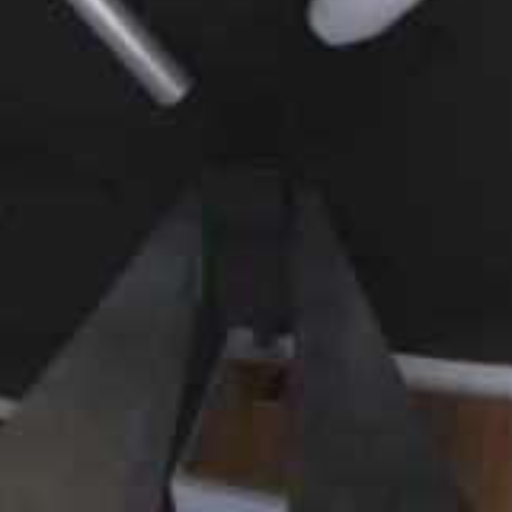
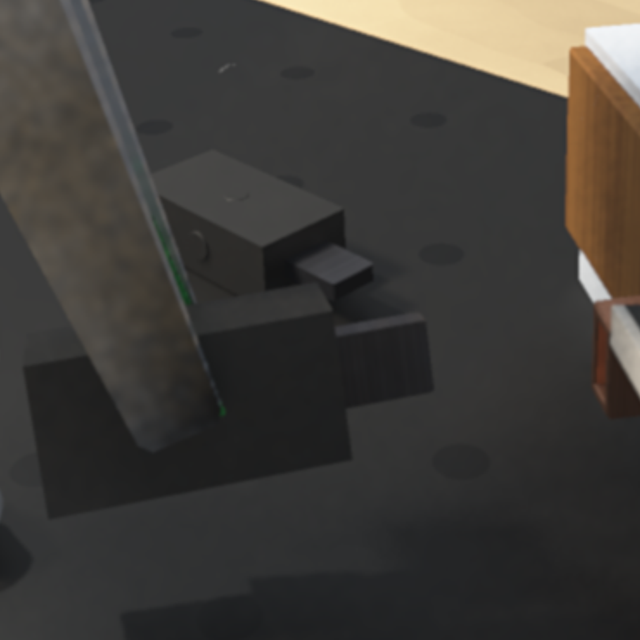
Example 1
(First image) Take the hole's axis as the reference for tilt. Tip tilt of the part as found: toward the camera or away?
As found, the tip is tilted 4° toward the camera.

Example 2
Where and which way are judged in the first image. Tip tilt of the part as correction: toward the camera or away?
As correction, the tip should be tilted 4° away from the camera.

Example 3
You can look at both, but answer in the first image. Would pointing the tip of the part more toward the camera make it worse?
Yes

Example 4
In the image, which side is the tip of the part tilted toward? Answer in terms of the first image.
Right

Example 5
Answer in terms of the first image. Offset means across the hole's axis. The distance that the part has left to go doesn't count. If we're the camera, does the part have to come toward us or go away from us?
away from us

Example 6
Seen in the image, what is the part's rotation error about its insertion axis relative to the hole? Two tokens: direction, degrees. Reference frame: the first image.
anticlockwise 13

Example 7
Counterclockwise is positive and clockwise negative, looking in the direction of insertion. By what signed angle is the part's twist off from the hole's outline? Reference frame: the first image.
+13°

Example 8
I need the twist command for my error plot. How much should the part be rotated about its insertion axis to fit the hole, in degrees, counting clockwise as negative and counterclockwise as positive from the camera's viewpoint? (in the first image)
-13°

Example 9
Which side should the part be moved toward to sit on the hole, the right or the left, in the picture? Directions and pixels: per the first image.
right

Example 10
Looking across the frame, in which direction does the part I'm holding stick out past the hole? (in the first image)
To the left.

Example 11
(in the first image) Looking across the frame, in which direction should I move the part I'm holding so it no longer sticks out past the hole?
To the right.
